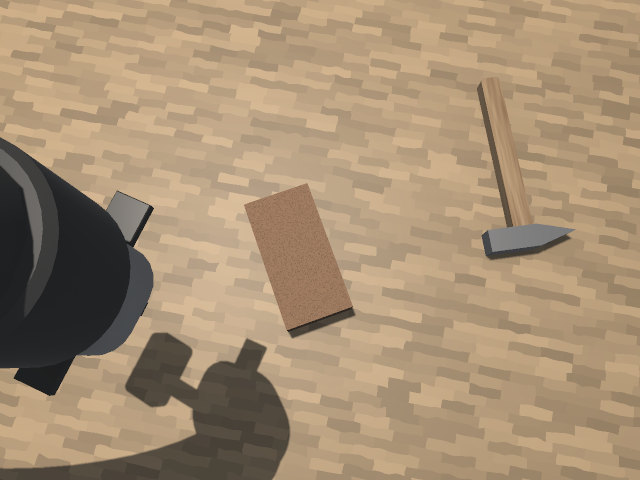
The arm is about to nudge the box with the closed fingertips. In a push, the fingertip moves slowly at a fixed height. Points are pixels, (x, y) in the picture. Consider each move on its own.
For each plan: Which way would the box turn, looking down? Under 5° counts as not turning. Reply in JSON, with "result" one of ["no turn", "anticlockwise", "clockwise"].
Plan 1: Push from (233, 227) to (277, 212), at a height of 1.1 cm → {"result": "clockwise"}
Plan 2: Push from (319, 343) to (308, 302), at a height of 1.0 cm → {"result": "no turn"}
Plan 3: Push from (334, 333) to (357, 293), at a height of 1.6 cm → {"result": "anticlockwise"}
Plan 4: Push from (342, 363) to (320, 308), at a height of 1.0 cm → {"result": "no turn"}
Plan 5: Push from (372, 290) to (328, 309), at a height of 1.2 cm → {"result": "clockwise"}
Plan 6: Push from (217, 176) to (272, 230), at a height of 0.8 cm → {"result": "no turn"}
